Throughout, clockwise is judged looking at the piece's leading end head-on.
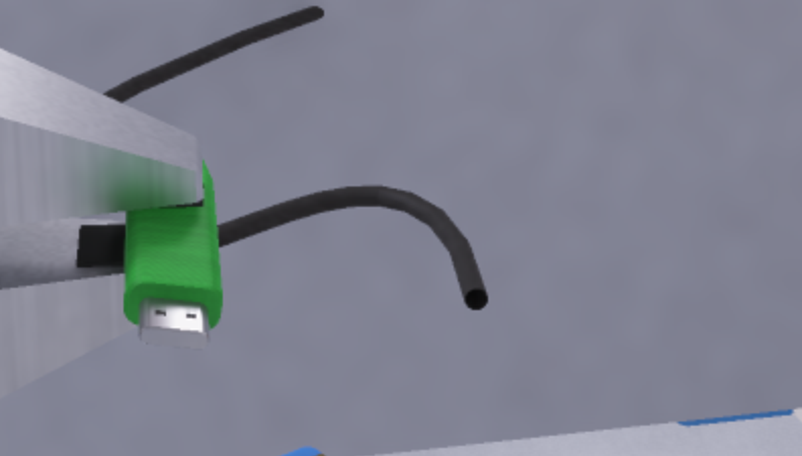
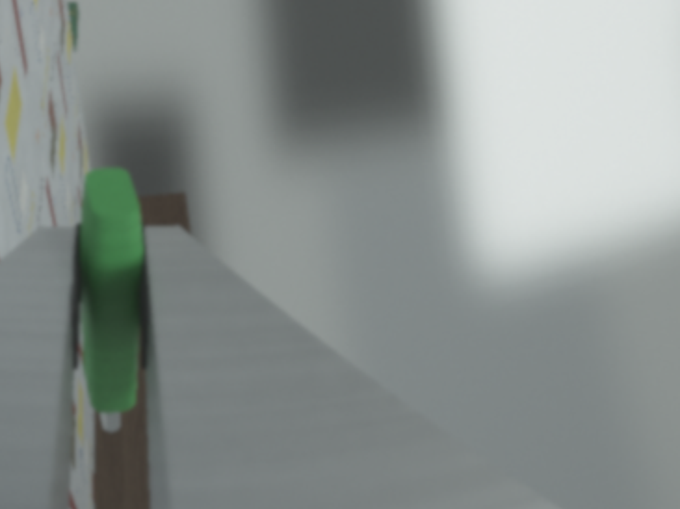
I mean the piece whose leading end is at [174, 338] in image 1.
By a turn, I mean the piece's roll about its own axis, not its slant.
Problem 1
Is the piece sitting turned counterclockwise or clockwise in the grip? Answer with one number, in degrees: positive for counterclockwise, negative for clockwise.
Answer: -9

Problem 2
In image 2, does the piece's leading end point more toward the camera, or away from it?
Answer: Away
